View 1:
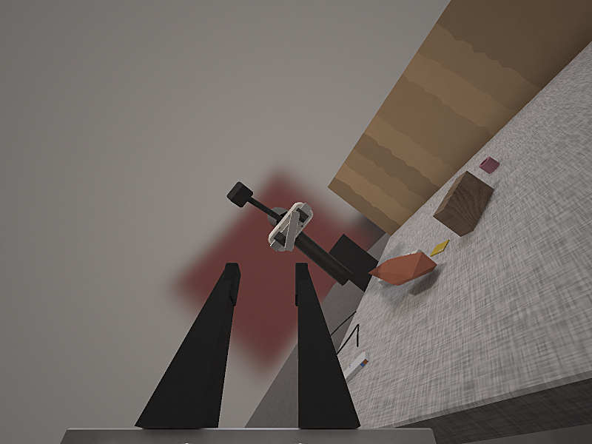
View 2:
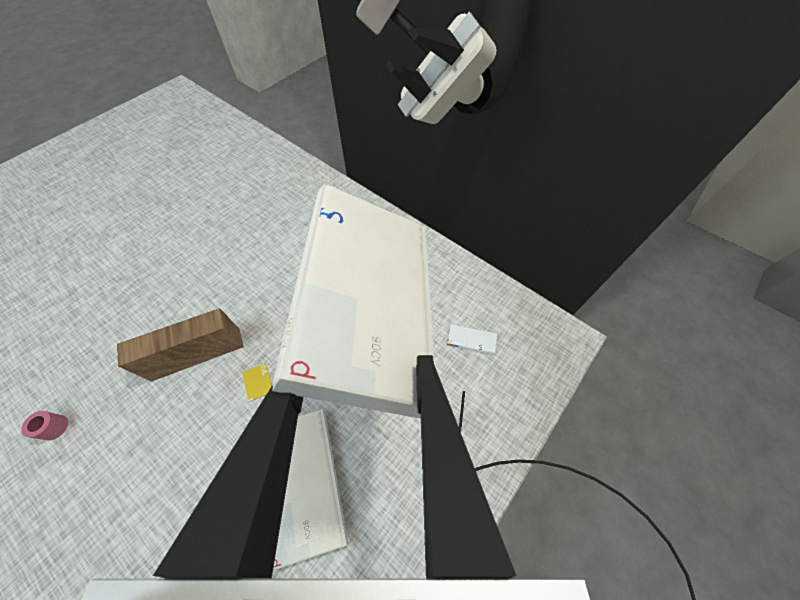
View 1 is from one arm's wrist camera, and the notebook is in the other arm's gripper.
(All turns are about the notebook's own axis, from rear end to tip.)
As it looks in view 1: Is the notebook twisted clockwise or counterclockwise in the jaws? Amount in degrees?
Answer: 28 deg counterclockwise
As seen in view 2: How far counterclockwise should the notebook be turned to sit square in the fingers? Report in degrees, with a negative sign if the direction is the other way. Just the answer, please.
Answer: 28
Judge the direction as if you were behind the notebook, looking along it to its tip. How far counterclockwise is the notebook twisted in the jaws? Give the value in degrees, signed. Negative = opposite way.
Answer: -28
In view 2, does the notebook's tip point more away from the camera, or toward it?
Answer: away
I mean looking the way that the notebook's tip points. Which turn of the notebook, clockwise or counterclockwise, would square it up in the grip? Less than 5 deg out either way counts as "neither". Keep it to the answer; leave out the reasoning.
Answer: counterclockwise
